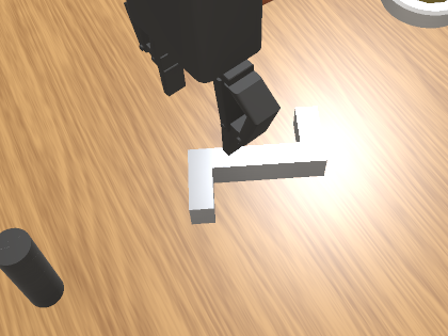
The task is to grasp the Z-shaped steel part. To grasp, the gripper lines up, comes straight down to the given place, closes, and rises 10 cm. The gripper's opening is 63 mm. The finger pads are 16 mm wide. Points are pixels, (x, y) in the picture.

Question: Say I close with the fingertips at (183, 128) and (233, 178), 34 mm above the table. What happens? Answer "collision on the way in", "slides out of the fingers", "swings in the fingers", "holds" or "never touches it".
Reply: never touches it
